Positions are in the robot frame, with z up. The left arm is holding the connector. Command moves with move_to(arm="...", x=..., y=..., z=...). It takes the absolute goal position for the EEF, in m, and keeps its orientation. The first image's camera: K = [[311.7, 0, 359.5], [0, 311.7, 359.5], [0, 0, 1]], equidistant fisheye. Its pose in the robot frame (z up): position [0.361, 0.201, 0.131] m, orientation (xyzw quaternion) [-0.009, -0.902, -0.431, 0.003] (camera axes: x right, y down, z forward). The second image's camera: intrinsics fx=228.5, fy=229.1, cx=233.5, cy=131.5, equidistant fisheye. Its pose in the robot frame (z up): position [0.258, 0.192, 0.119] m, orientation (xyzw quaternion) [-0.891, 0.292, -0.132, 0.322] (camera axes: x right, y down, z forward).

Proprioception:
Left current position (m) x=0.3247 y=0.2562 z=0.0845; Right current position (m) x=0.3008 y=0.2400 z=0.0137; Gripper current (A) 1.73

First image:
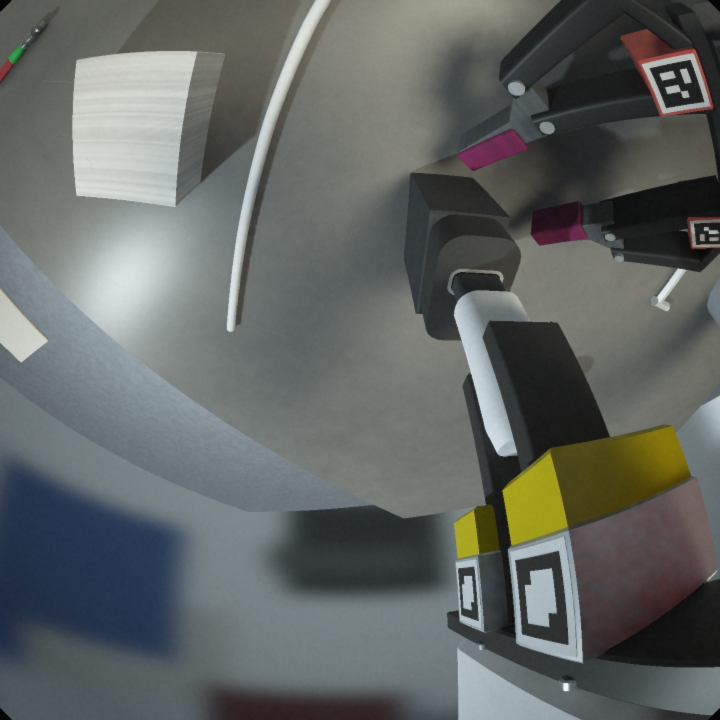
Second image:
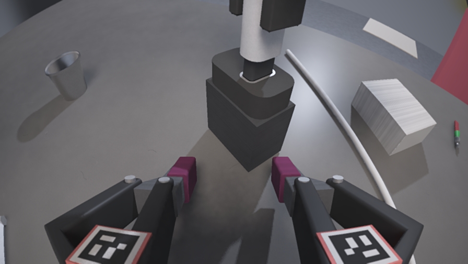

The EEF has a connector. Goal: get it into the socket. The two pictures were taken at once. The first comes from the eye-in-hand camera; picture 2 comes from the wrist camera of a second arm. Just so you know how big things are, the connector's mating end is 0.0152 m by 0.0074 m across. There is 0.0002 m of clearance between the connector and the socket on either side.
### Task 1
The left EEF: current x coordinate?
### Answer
0.3247

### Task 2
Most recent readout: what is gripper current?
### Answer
1.73 A

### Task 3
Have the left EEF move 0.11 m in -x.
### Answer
move_to(arm="left", x=0.2147, y=0.2562, z=0.0845)

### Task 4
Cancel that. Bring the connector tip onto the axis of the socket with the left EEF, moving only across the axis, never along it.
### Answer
move_to(arm="left", x=0.3247, y=0.2562, z=0.0845)
